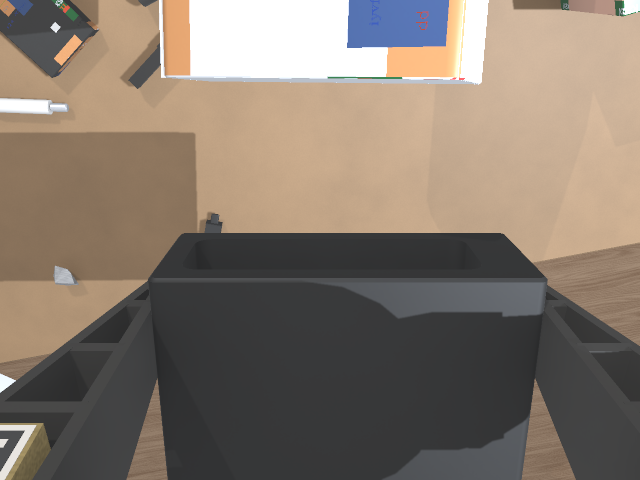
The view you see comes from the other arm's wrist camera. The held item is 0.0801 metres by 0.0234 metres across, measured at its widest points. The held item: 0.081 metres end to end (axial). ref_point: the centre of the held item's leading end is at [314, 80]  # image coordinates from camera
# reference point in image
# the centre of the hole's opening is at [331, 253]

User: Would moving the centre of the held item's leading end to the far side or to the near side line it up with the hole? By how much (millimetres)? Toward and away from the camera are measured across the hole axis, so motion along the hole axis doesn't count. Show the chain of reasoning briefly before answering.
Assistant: Leading end at [314, 80], hole at [331, 253]
Gap along the axis ≈ 48.7 mm
Pushed straight in, it lands at [314, 261]
Its miss has a component of 7.9 px to the near side
Scale that way ≈ 1.21 px/mm
Offset = 7.9 / 1.21 = 6.5 mm
So: 6.5 mm to the far side
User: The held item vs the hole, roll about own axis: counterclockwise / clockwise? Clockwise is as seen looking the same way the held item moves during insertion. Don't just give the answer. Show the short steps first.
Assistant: Across its leading end, its midline runs from [186, 79] to [473, 82]
Matched to the hole, that would run from [155, 75] to [472, 85]
So it's rolled about 26° clockwise
So: clockwise
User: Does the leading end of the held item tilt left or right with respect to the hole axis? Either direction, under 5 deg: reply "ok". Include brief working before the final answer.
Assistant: Leading end at [314, 80]
10 mm back along its center line: [315, 39]
If it were straight, that would be at [313, 38]
The difference has a component of 1.1 px right
At about 4.03 px/mm, that's 1.1 / 4.03 = 0.3 mm
Its back end leans asin(0.3 / 10) = 2° that way, so its leading end points left
So: ok
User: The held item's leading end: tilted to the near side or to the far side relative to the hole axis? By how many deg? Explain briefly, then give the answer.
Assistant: If it were straight, the held item would be seen about 87° from end-on
It's seen about 92° from end-on
Its back end leans 92 - 87 = 5° to the far side, so its leading end points to the near side
So: 5 deg to the near side
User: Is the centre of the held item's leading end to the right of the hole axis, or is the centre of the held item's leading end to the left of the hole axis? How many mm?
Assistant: 4.7 mm left
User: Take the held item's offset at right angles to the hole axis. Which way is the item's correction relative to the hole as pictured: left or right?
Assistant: Right
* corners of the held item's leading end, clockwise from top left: [158, 77], [461, 79], [483, 84], [211, 81]
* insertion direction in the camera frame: [0.00, 0.95, 0.31]
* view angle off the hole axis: 70 deg
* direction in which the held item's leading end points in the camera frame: [-0.03, 0.97, 0.22]
